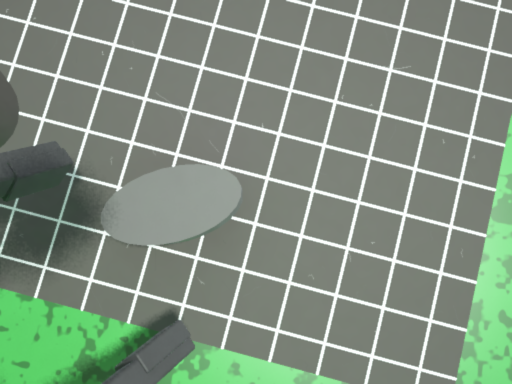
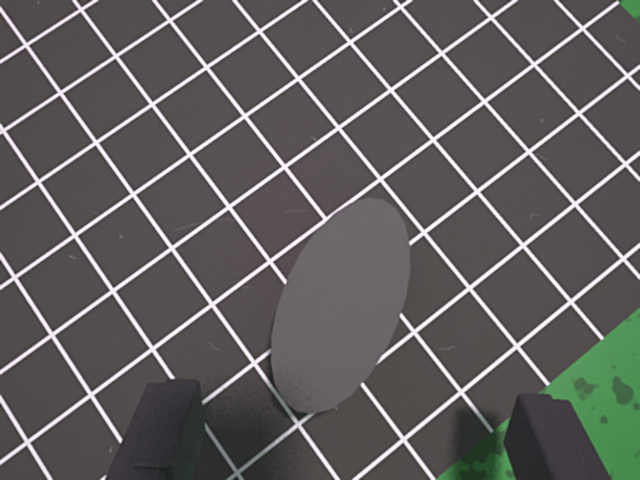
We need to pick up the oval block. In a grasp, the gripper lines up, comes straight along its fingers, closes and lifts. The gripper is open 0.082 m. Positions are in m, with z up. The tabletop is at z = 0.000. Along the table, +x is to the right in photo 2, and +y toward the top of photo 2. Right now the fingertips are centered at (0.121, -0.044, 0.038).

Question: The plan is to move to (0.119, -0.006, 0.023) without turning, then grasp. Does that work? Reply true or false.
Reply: true

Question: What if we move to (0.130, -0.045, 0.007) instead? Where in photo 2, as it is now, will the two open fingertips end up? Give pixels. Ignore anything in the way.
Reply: (251, 396) and (502, 406)

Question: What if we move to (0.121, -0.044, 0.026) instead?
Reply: (212, 400) and (495, 411)
